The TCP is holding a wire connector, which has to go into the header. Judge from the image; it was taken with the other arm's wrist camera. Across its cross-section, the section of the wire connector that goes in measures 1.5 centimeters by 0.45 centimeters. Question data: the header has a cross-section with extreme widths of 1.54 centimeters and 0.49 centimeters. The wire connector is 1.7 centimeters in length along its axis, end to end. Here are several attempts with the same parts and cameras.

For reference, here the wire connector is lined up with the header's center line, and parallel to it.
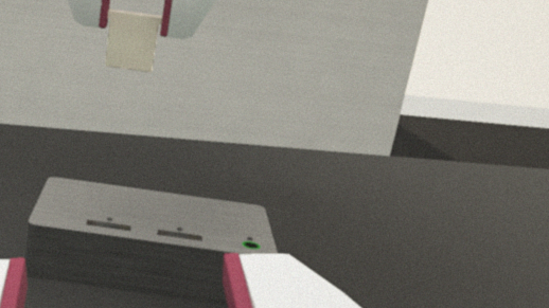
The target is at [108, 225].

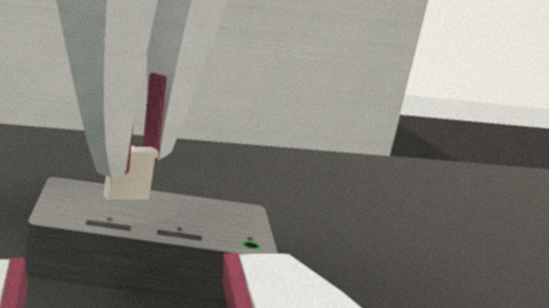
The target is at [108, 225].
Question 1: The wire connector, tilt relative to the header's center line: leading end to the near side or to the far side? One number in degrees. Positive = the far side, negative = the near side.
0
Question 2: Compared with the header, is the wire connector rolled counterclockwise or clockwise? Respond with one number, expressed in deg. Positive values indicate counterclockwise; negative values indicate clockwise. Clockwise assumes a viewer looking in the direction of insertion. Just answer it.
27
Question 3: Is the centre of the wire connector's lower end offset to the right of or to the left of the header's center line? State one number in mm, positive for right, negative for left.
4.7
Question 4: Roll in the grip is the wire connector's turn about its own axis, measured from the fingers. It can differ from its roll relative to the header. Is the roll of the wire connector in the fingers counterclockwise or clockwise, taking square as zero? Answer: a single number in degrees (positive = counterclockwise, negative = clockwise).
-31
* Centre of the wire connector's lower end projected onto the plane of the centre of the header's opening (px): [122, 227]
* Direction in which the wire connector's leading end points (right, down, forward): [-0.12, 0.93, 0.35]
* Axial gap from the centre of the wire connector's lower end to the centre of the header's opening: 10.6 mm

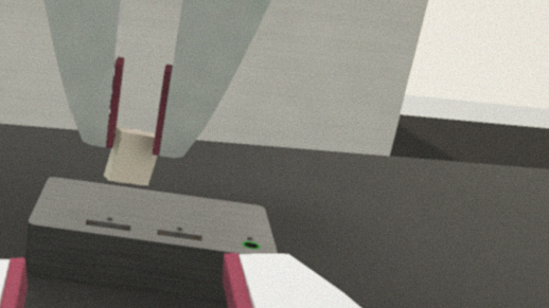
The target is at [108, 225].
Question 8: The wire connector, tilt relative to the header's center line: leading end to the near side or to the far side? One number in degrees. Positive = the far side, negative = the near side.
-3
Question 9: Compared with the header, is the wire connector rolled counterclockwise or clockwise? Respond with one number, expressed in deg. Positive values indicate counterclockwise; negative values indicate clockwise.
29
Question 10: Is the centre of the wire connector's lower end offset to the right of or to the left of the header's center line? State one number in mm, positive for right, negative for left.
3.8
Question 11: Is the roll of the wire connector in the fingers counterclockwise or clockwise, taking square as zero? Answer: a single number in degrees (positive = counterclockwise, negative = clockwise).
31
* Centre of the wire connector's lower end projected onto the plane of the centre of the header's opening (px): [119, 229]
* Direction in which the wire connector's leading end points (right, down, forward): [-0.28, 0.91, 0.30]
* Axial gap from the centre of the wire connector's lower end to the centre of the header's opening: 17.2 mm

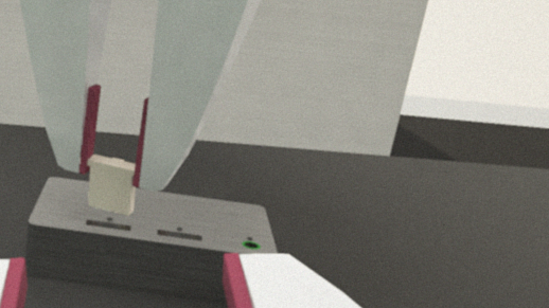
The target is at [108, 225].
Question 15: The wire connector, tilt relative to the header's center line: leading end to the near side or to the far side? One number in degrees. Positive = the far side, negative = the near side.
7
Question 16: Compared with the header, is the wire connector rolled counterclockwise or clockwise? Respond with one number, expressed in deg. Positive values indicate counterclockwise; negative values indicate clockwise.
-17
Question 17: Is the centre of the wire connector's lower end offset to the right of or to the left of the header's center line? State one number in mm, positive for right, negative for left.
0.0
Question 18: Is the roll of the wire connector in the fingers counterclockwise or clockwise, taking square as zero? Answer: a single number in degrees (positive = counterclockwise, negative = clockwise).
0
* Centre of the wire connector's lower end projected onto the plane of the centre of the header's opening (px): [108, 225]
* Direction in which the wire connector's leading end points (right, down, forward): [-0.07, 0.88, 0.47]
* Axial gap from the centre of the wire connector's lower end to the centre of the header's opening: 6.3 mm

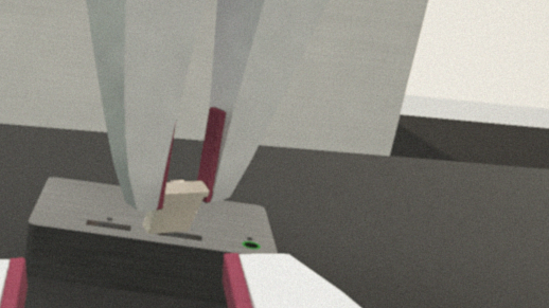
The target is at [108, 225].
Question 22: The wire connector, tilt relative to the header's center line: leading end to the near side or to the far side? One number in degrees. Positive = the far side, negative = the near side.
18
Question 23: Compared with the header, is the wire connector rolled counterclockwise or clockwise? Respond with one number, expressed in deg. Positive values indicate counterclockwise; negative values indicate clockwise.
30
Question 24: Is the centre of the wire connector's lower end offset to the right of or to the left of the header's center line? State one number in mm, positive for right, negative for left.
18.5
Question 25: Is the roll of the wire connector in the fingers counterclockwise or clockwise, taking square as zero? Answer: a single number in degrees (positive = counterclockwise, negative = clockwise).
-8
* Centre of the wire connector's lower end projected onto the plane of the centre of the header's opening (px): [161, 254]
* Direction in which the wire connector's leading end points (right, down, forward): [-0.27, 0.74, 0.62]
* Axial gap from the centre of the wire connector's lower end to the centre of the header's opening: 9.1 mm

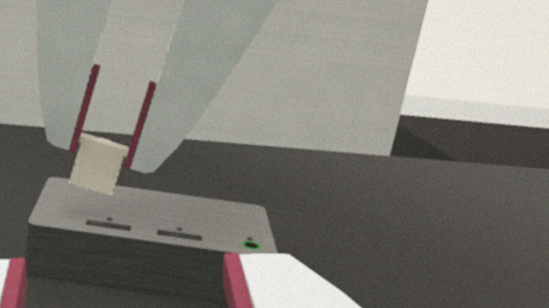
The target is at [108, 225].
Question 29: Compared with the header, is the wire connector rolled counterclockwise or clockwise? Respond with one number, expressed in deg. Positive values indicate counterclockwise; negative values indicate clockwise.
0
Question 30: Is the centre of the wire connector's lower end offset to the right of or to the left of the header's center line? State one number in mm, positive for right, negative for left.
-7.5
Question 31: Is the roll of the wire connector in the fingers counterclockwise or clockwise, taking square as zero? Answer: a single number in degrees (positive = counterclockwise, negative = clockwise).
0
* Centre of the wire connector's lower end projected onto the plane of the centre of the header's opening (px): [87, 217]
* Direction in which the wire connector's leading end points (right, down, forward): [-0.29, 0.90, 0.34]
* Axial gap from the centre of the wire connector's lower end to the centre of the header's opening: 10.8 mm

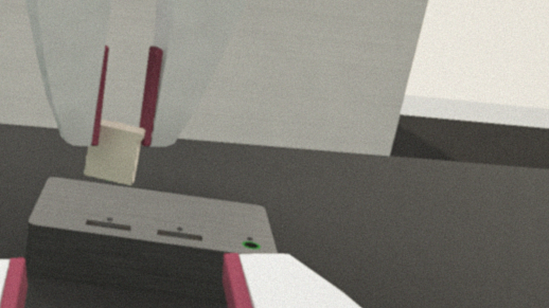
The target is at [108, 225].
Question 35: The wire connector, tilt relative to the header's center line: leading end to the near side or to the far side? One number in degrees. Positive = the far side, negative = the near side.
4
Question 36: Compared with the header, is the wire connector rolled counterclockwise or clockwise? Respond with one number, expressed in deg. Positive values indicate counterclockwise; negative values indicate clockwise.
-8
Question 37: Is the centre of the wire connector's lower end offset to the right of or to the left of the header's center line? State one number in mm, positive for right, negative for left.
-1.7
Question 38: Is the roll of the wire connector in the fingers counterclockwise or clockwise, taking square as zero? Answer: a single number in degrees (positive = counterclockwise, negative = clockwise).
-32
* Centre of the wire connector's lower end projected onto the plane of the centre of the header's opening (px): [100, 249]
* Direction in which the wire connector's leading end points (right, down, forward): [-0.15, 0.90, 0.41]
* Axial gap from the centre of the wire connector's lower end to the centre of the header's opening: 23.9 mm
